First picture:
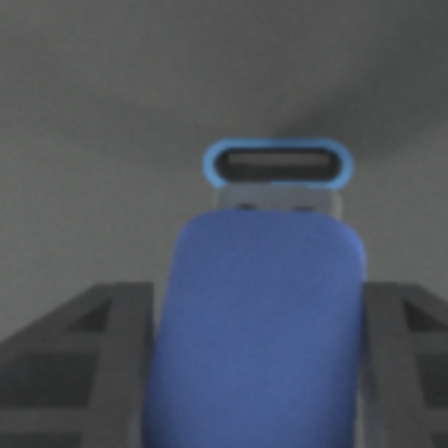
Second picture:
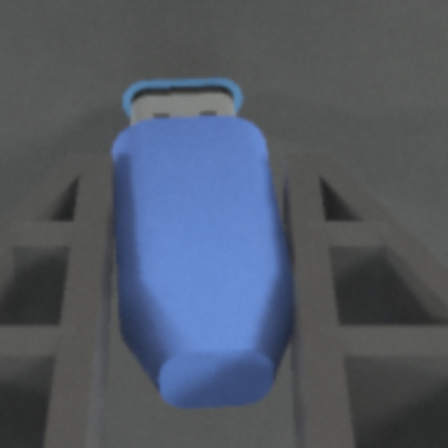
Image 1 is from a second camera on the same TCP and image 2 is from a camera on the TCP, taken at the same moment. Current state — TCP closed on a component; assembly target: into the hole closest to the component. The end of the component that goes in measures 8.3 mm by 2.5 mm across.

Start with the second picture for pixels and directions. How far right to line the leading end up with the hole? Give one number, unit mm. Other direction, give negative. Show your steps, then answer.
Leading end at [182, 106], hole at [182, 100]
Gap along the axis ≈ 2.5 mm
Pushed straight in, it lands at [181, 89]
Its miss has a component of 0.6 px left
Scale that way ≈ 12.09 px/mm
Offset = 0.6 / 12.09 = 0.0 mm
Final answer: 0.0
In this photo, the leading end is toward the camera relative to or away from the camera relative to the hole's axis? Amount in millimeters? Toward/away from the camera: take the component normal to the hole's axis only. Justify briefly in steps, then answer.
The second picture: leading end at [182, 106], hole at [182, 100]
The first picture: leading end at [278, 198], hole at [278, 165]
Let g be the gap along the axis, d the offset away from the second picture's camera, and s the offset to the right in the second picture
s ≈ -0.1 mm
In the second picture it looks 0.5 mm out along the axis: 0.55 g + 0.84 d = 0.5
In the first picture it looks 2.2 mm out along the axis: 0.53 g - 0.85 d + 0.07 s = 2.2
Solving: g = 2.5 mm, d = -1.0 mm
Final answer: Toward, 1.0 mm
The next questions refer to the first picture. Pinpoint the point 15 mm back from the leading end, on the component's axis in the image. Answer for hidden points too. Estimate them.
[260, 336]
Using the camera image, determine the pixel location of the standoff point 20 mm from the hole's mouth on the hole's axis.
[267, 349]
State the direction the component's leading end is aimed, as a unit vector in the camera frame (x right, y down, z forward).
[0.08, -0.60, 0.80]
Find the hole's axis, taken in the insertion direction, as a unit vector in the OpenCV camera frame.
[0.04, -0.60, 0.80]
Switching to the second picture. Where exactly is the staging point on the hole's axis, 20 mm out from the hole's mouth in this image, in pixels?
[190, 254]
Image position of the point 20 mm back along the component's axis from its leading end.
[202, 265]
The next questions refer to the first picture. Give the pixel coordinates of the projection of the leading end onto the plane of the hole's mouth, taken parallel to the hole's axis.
[279, 178]
